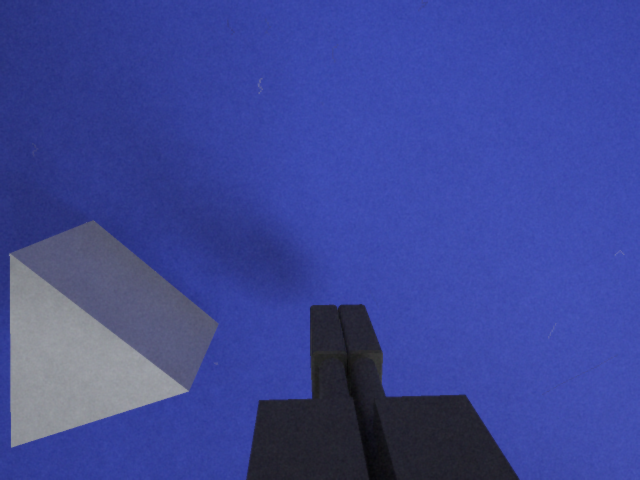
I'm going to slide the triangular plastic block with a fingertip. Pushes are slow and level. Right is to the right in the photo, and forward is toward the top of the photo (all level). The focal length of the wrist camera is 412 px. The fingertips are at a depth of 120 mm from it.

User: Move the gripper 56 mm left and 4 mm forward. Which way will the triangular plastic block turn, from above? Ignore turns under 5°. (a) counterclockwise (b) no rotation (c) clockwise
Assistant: c

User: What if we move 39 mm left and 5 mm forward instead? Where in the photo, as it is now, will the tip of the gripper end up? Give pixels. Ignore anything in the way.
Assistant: [200, 313]
